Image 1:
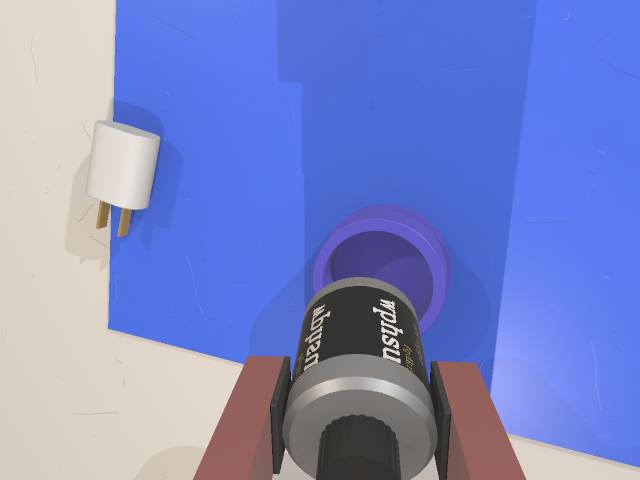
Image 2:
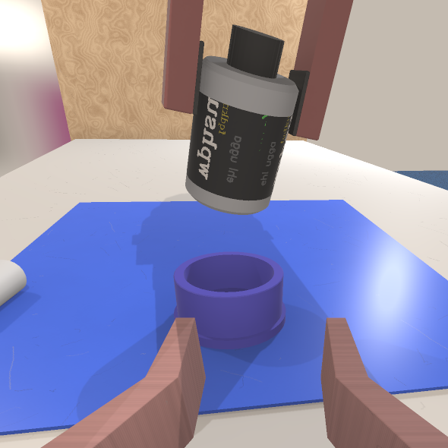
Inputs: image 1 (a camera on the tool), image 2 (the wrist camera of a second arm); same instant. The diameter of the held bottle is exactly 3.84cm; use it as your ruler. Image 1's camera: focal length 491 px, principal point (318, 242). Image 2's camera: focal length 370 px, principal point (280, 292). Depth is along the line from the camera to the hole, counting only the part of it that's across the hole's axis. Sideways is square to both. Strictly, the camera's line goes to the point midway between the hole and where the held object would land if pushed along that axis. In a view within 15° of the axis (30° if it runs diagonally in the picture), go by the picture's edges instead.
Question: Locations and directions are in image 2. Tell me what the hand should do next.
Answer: Tilt the held bottle's back end 12° left and 11° away from the camera, pivoting on its leading end. Then push it straight in.
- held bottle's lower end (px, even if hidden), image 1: (360, 323)
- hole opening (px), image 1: (376, 285)
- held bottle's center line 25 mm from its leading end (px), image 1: (359, 372)
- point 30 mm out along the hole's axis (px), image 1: (364, 309)
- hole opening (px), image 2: (229, 271)
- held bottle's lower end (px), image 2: (227, 196)
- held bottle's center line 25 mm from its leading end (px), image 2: (238, 141)
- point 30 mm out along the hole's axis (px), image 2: (227, 213)
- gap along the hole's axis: 38.5 mm
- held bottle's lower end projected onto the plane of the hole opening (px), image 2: (230, 272)
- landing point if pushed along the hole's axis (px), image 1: (376, 289)
